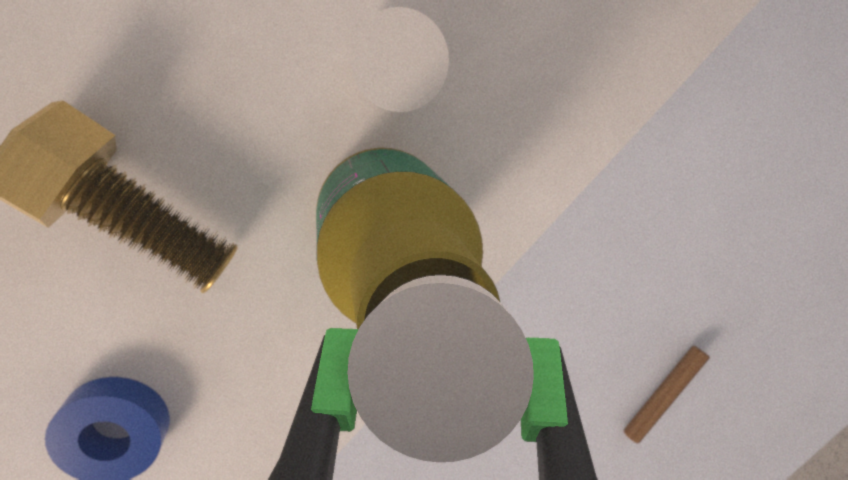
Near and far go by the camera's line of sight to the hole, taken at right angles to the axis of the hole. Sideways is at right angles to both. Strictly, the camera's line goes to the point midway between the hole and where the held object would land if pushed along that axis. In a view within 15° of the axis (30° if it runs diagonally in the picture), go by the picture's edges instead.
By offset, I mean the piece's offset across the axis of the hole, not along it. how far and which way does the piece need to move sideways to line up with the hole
0.9 mm left
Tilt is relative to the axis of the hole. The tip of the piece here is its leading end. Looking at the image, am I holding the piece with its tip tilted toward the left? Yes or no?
No
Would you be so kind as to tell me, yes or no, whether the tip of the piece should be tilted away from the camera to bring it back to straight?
No
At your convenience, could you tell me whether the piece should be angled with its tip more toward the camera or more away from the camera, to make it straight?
Toward
